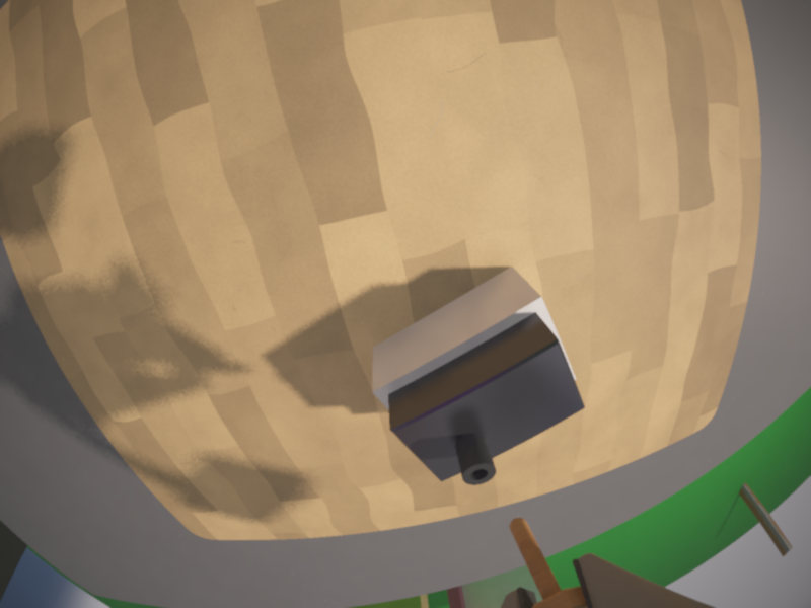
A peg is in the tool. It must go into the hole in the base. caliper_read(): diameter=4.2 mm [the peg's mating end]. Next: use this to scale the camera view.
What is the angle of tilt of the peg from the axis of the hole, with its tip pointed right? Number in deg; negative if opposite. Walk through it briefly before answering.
Tip at (515, 519)
20 mm back along its center line: (549, 589)
If it were straight, that would be at (538, 593)
The difference has a component of 11.4 px right
At about 4.93 px/mm, that's 11.4 / 4.93 = 2.3 mm
Its tail end leans asin(2.3 / 20) = 7° that way, so its tip points left
Final answer: -7
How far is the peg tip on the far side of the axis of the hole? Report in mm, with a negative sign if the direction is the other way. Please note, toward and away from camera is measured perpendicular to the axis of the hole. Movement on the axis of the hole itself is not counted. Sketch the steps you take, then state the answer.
Tip at (515, 519), hole at (479, 474)
Gap along the axis ≈ 17.5 mm
Pushed straight in, it lands at (497, 465)
Its miss has a component of 3.0 px closer to the camera
Scale that way ≈ 2.17 px/mm
Offset = 3.0 / 2.17 = 1.4 mm
Final answer: -1.4
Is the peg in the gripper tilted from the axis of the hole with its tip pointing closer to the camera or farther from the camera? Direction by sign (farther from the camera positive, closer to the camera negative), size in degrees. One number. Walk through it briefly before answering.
Tip at (515, 519)
20 mm back along its center line: (549, 589)
If it were straight, that would be at (538, 593)
The difference has a component of 0.2 px closer to the camera
At about 1.25 px/mm, that's 0.2 / 1.25 = 0.2 mm
Its tail end leans asin(0.2 / 20) = 1° that way, so its tip points farther from the camera
Final answer: +1
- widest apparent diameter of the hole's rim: 18 px
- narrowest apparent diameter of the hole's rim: 10 px
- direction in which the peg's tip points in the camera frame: [-0.18, -0.38, 0.91]
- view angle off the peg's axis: 62 degrees
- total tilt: 7 degrees
